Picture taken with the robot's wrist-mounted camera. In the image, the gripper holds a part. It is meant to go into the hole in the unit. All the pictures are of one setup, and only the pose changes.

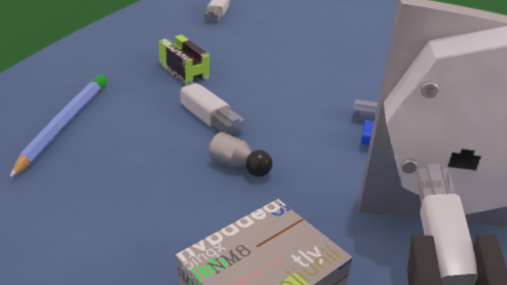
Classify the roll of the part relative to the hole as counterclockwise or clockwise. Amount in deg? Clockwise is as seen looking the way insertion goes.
Counterclockwise, 7.9 degrees
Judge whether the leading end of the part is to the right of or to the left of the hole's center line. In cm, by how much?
Left, 1.32 cm
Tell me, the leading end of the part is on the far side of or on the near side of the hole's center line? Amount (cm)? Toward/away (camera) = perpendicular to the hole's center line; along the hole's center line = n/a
Near side, 0.51 cm
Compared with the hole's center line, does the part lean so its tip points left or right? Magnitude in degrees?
Left, 0.2 degrees
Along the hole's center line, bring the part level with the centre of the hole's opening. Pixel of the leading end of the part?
(429, 160)

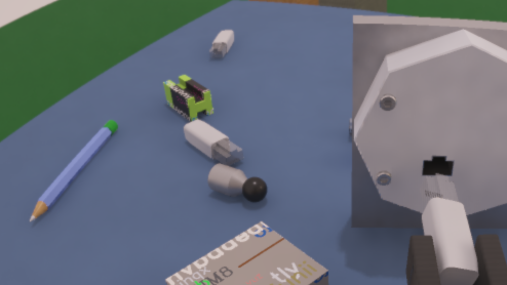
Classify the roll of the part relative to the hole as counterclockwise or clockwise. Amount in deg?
Clockwise, 15.6 degrees
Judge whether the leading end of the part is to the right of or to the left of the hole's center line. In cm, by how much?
Left, 0.19 cm
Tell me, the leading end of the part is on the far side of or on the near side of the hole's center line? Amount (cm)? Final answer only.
Far side, 0.06 cm
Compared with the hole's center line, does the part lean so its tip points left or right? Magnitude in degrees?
Left, 0.6 degrees
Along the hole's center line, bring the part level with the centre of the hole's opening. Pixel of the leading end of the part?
(433, 170)

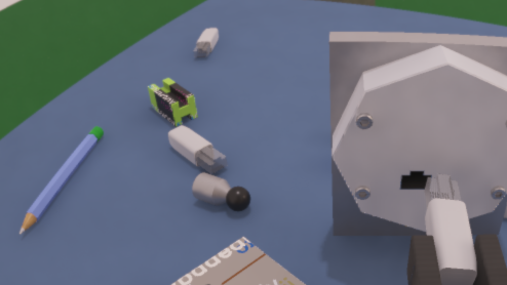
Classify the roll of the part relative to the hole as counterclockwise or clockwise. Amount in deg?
Clockwise, 6.1 degrees
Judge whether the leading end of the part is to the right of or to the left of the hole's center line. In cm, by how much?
Right, 0.94 cm
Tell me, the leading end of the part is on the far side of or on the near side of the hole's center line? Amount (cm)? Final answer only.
Near side, 0.36 cm
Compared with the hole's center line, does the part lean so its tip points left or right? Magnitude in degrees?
Right, 2.2 degrees
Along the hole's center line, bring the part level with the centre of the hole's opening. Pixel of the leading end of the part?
(437, 170)

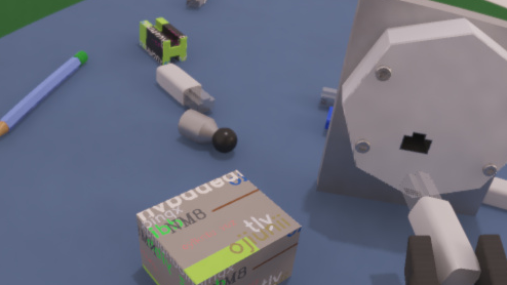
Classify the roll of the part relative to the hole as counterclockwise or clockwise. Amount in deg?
Clockwise, 14.4 degrees
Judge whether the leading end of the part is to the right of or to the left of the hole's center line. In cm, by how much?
Left, 0.28 cm
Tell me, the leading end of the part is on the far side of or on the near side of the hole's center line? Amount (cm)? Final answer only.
Far side, 0.08 cm
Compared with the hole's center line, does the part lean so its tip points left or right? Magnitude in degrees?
Left, 11.1 degrees
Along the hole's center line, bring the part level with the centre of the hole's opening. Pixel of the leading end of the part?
(409, 147)

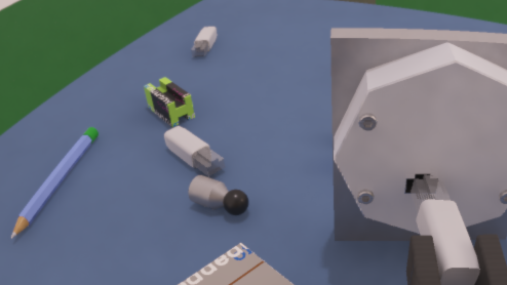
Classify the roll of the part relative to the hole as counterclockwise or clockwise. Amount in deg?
Clockwise, 9.1 degrees
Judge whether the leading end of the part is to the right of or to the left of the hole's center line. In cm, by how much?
Right, 0.20 cm
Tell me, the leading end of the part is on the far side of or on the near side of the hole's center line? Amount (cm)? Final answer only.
Near side, 0.04 cm
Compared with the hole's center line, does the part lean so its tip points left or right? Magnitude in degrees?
Left, 5.6 degrees
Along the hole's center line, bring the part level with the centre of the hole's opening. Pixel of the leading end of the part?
(426, 184)

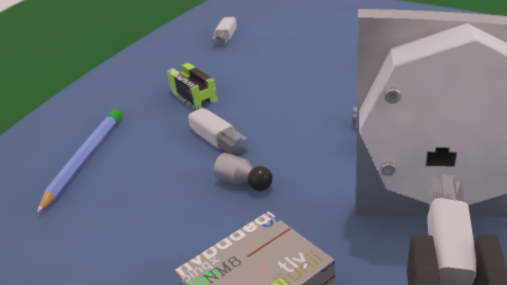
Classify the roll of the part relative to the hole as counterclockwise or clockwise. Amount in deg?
Clockwise, 7.0 degrees
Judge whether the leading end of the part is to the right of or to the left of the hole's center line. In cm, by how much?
Left, 0.09 cm
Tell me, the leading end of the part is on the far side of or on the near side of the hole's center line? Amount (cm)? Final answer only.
Far side, 0.12 cm
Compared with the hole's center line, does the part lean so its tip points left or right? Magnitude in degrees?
Right, 3.2 degrees
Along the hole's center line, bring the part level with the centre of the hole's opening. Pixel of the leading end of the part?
(439, 161)

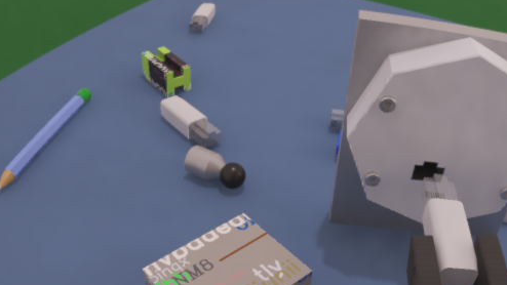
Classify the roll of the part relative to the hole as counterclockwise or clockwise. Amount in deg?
Clockwise, 1.4 degrees
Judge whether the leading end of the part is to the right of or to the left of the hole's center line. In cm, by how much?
Right, 0.24 cm
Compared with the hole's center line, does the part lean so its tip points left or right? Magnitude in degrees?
0.0 degrees
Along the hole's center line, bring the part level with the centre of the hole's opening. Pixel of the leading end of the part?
(433, 173)

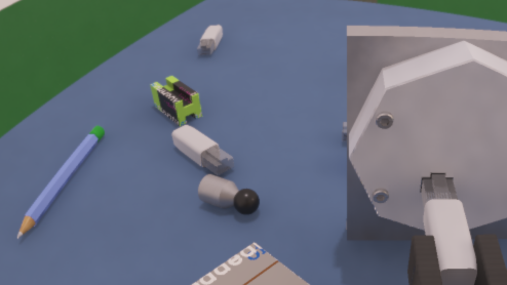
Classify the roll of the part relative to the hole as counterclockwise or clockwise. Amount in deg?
0.0 degrees
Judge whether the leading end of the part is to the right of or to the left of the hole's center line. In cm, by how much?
0.00 cm
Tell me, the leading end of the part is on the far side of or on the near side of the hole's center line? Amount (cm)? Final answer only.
0.00 cm
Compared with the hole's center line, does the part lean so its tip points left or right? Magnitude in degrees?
0.0 degrees
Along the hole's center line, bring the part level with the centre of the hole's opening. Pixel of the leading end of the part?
(436, 184)
